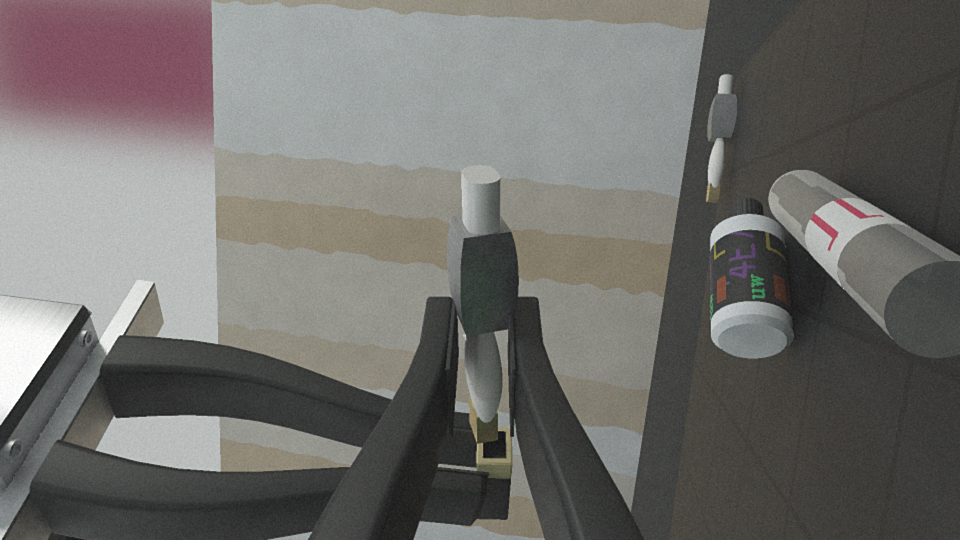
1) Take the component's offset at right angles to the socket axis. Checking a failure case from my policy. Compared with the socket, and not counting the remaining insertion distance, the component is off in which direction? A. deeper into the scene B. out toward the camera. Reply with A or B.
B
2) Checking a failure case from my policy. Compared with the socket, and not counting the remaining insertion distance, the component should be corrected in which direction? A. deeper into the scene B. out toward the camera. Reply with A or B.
A
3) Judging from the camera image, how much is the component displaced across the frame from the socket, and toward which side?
3.0 mm toward the left
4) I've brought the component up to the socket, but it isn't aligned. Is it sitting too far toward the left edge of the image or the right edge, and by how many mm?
The left edge, 3.0 mm
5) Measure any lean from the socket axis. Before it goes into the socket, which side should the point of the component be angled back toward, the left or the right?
It should be angled back toward the left.
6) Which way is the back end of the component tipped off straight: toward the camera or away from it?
The back end is tipped away from the camera.
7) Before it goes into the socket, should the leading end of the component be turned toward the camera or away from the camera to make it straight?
away
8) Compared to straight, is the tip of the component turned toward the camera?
Yes
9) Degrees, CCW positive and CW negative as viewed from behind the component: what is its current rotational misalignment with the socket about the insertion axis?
16°
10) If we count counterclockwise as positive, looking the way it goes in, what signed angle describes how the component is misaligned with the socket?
16°
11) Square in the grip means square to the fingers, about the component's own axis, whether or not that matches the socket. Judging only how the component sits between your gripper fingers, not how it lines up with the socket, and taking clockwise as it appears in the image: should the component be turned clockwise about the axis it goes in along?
Yes
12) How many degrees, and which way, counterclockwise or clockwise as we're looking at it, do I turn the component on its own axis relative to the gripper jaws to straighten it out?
16 degrees clockwise
